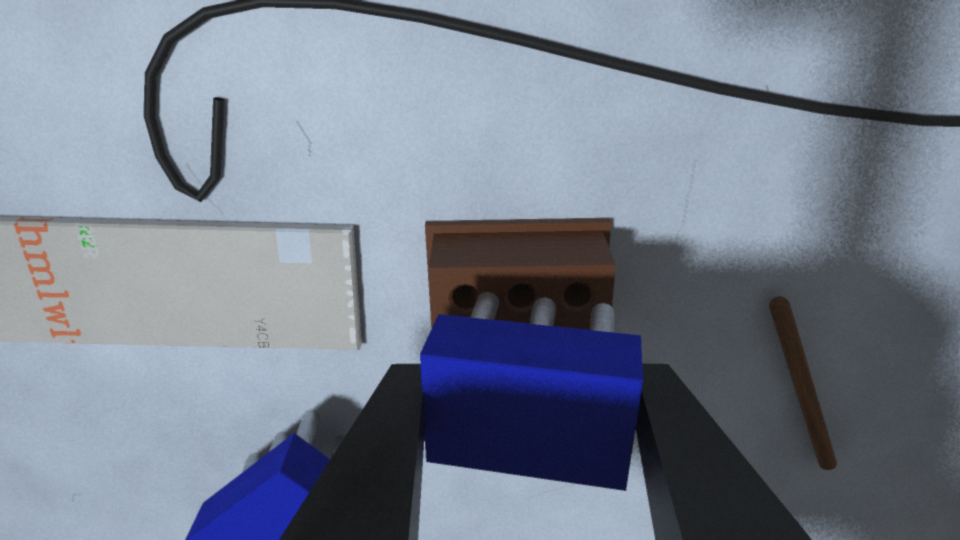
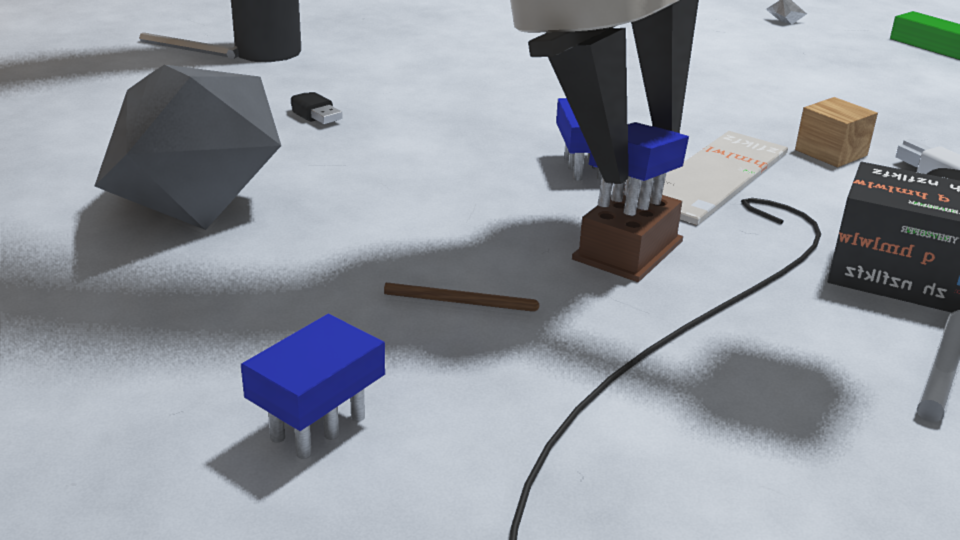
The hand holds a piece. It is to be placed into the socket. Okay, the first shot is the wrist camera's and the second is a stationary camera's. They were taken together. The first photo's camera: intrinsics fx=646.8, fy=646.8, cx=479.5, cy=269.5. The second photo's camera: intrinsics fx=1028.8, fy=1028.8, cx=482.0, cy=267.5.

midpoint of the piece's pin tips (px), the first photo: (543, 331)
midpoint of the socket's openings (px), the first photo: (521, 321)
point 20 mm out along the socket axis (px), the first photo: (527, 377)
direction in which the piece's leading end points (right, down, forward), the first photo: [0.19, -0.47, 0.86]
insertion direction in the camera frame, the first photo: [0.00, -0.47, 0.88]
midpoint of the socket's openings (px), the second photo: (633, 208)
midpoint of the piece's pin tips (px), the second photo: (629, 203)
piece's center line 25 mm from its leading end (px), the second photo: (640, 145)
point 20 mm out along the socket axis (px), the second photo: (638, 164)
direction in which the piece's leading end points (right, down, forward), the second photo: [-0.13, 0.93, 0.36]
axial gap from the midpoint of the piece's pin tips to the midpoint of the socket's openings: 4 mm
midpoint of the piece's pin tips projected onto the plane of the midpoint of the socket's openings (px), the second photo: (628, 212)
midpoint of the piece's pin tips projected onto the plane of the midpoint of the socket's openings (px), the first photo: (541, 320)
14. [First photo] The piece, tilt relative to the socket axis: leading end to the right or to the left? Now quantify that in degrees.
right, 11 deg
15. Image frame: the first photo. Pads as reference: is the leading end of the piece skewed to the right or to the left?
right
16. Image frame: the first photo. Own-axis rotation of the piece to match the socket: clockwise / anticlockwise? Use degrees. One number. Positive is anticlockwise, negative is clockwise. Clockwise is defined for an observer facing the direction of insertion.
1
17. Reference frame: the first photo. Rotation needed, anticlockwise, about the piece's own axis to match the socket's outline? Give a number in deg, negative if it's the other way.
1
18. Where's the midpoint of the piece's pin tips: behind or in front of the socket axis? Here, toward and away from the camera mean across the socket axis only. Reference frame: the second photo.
in front
